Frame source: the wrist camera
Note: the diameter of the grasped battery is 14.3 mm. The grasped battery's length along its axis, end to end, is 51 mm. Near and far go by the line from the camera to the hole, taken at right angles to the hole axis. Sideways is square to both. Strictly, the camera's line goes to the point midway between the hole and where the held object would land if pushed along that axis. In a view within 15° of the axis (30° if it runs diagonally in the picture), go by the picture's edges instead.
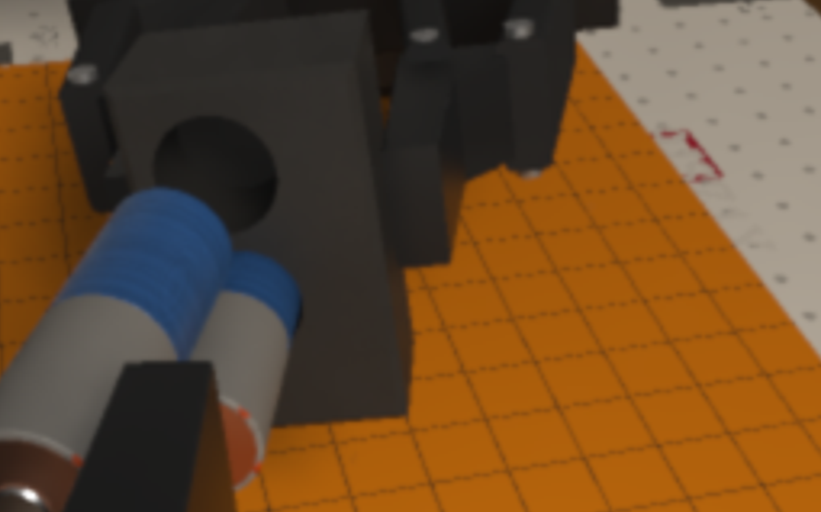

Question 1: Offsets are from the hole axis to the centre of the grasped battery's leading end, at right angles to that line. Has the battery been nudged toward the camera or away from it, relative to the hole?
Away from it

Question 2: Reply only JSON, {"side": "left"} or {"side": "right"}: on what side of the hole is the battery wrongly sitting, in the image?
{"side": "left"}

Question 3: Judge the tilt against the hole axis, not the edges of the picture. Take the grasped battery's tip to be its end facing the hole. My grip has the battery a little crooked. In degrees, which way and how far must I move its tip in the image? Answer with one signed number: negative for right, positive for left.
2.4°
